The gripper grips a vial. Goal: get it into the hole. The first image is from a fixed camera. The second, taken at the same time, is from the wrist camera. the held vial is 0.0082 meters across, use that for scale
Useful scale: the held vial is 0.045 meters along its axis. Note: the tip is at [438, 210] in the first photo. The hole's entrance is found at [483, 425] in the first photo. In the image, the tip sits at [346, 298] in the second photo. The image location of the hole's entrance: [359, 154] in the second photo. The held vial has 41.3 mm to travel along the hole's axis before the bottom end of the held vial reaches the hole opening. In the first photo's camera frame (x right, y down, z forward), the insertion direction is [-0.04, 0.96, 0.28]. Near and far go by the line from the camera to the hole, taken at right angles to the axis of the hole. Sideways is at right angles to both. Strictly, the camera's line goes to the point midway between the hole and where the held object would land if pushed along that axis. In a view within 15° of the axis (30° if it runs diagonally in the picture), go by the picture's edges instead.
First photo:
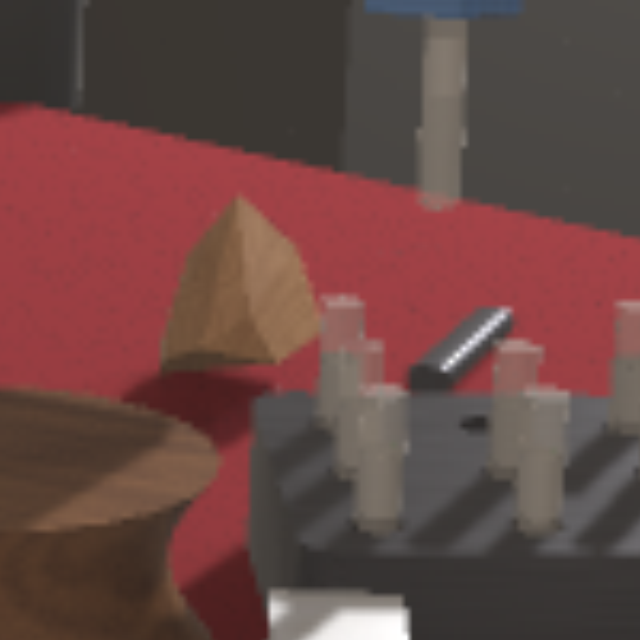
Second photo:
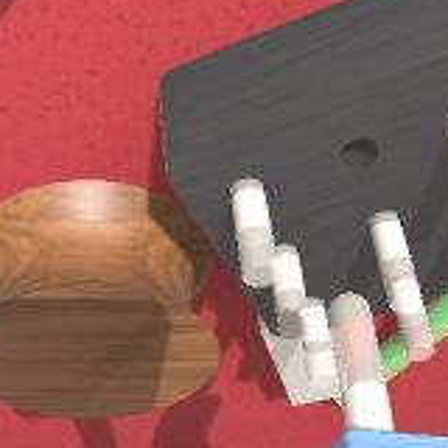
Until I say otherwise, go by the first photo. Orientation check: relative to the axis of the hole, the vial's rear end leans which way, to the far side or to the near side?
Far side
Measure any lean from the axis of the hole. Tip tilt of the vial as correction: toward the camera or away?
As correction, the tip should be tilted 7° away from the camera.
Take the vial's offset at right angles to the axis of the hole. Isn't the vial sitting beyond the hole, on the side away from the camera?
Yes
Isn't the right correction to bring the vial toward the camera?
Yes
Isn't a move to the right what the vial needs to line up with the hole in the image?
Yes
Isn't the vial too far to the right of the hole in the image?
No
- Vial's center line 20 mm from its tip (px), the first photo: [443, 107]
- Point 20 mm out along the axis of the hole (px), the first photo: [490, 327]
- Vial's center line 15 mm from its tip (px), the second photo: [358, 360]
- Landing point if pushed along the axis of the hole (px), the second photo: [309, 147]
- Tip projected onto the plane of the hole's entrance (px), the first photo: [426, 412]
